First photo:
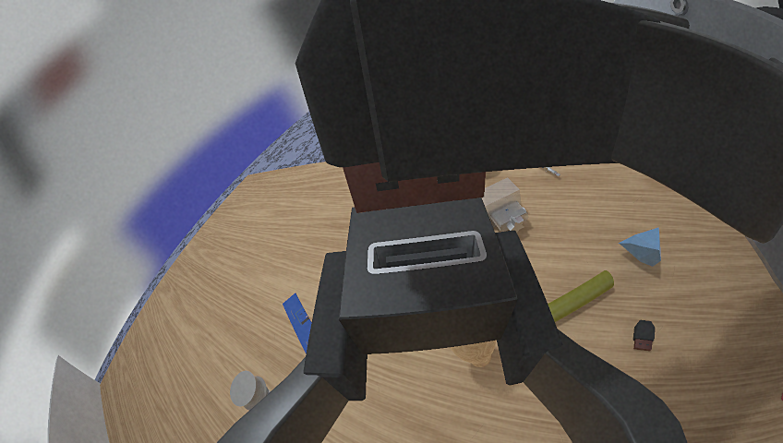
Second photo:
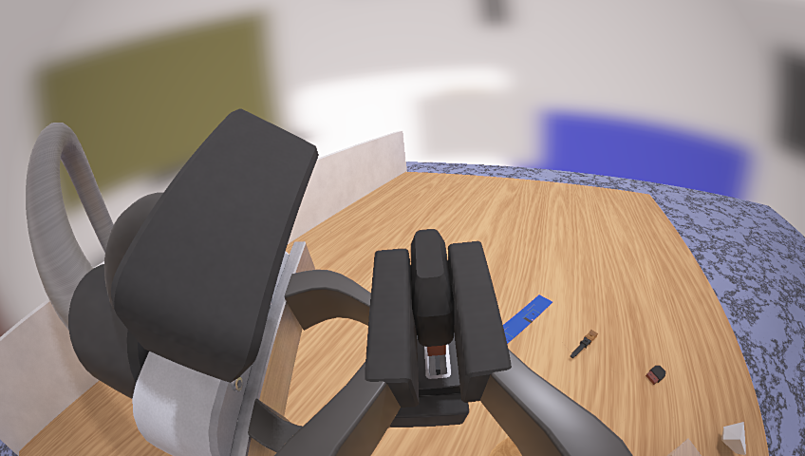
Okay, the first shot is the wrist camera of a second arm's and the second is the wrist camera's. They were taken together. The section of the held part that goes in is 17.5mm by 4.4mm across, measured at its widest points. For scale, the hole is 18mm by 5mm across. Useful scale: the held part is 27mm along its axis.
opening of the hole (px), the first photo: [425, 252]
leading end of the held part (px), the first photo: [419, 196]
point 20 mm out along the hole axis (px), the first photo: [413, 146]
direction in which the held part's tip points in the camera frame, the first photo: [0.15, 0.73, 0.67]
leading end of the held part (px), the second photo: [434, 325]
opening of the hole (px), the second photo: [436, 346]
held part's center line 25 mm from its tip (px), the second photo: [429, 258]
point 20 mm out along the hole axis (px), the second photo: [433, 309]
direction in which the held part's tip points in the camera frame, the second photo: [0.12, 0.77, 0.62]
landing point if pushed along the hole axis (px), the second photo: [436, 346]
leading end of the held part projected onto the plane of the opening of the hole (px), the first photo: [425, 252]
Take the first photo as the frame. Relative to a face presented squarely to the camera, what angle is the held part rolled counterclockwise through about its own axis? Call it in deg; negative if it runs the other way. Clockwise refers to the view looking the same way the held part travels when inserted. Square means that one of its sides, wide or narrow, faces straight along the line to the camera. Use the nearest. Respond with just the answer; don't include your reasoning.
1
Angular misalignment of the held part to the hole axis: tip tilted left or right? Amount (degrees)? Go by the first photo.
0 degrees
